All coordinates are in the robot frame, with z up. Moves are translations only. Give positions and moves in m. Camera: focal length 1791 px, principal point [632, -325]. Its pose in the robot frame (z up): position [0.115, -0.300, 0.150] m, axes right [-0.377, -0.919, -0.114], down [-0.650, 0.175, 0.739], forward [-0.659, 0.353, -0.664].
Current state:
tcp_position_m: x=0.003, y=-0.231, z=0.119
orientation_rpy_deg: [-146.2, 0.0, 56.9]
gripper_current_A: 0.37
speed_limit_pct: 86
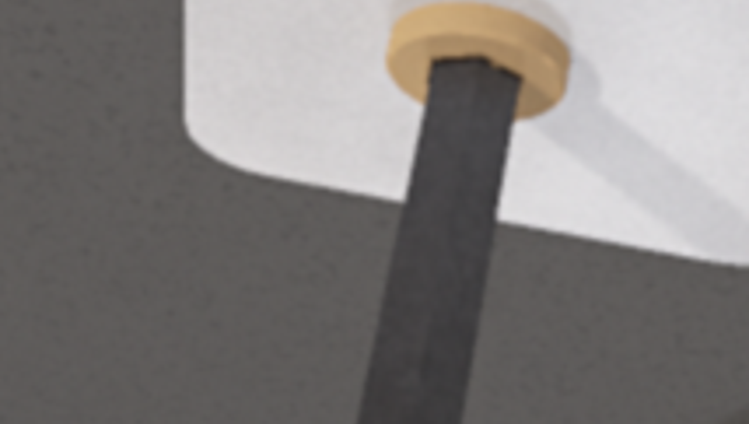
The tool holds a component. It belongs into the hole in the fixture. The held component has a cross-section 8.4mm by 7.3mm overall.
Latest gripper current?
0.37 A

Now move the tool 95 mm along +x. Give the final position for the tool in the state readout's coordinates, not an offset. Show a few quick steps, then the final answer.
Now at x=0.003, y=-0.231, z=0.119
Move by x=0.095, y=0.000, z=0.000
x: 0.003 + 0.095 = 0.098
y: -0.231 + 0.000 = -0.231
z: 0.119 + 0.000 = 0.119
So: x=0.098, y=-0.231, z=0.119

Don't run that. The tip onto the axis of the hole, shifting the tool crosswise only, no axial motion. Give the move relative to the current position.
x=0.000, y=0.000, z=0.000
